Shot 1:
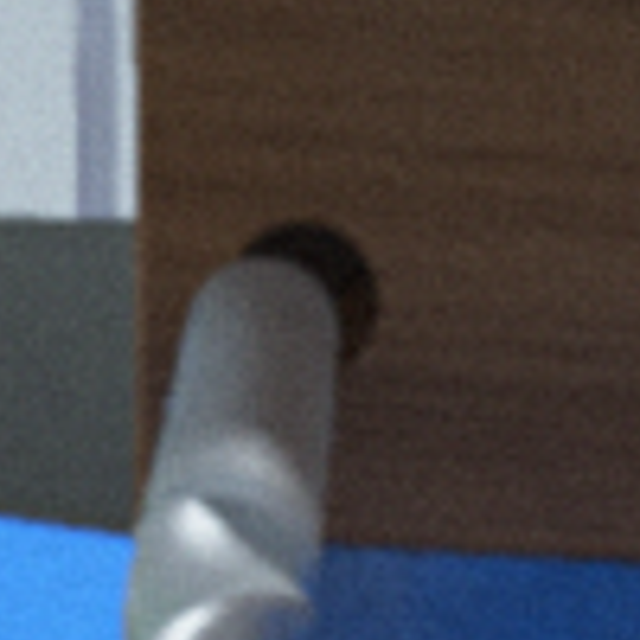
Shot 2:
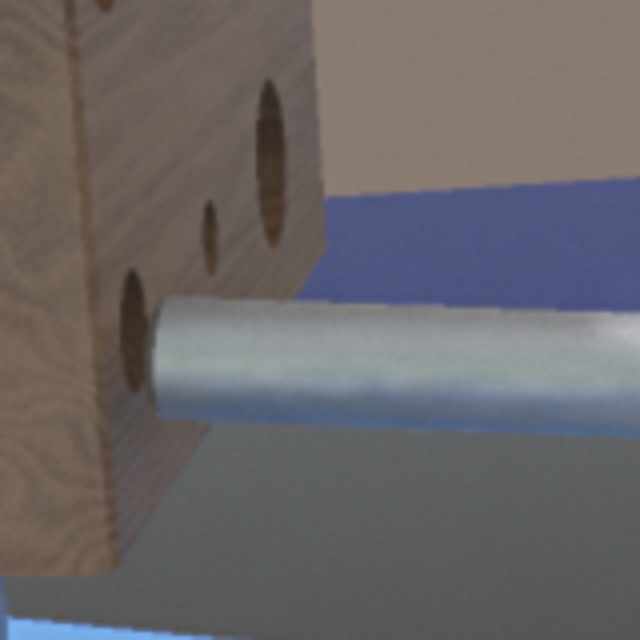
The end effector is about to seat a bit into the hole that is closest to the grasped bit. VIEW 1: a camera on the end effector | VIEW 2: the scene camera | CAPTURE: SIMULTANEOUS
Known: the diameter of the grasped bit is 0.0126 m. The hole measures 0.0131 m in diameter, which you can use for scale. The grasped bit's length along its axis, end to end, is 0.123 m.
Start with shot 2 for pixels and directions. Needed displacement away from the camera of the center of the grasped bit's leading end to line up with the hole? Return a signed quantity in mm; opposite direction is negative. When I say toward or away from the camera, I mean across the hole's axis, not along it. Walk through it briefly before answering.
Shot 2: leading end at (154, 357), hole at (134, 331)
Shot 1: leading end at (264, 330), hole at (304, 300)
Let g be the gap along the axis, d the offset away from shot 2's camera, and s the offset downward in shot 2
s ≈ 2.8 mm
In shot 2 it looks 2.0 mm out along the axis: 0.98 g + 0.22 d = 2.0
In shot 1 it looks -2.9 mm across the axis (right is positive): 0.99 d - 0.12 s = -2.9
Solving: g = 2.6 mm, d = -2.6 mm
=> 2.6
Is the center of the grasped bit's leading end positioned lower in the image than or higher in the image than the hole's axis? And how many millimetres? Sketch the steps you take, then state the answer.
Leading end at (154, 357), hole at (134, 331)
Gap along the axis ≈ 2.7 mm
Pushed straight in, it lands at (129, 358)
Its miss has a component of 27.2 px toward the bottom of the picture
Scale that way ≈ 9.68 px/mm
Offset = 27.2 / 9.68 = 2.8 mm
=> 2.8 mm lower
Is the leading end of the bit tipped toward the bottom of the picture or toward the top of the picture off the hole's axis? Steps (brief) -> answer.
Leading end at (154, 357)
30 mm back along its center line: (444, 368)
If it were straight, that would be at (444, 351)
The difference has a component of 17.6 px toward the bottom of the picture
At about 9.79 px/mm, that's 17.6 / 9.79 = 1.8 mm
Its rear end leans asin(1.8 / 30) = 3° that way, so its leading end points toward the top of the picture
=> Up
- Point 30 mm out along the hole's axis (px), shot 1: (290, 387)
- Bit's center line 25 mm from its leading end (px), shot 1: (249, 424)
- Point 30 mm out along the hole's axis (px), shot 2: (420, 324)
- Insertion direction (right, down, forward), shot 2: [-1.00, 0.03, 0.08]
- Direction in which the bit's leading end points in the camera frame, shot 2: [-1.00, -0.03, 0.07]
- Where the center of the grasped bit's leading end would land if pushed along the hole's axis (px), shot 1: (266, 323)
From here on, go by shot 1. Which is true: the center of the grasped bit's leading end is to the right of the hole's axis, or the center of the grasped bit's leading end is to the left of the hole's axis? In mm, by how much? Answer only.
3.3 mm left
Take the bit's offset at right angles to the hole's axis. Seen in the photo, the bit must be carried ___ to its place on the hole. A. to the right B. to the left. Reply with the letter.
A
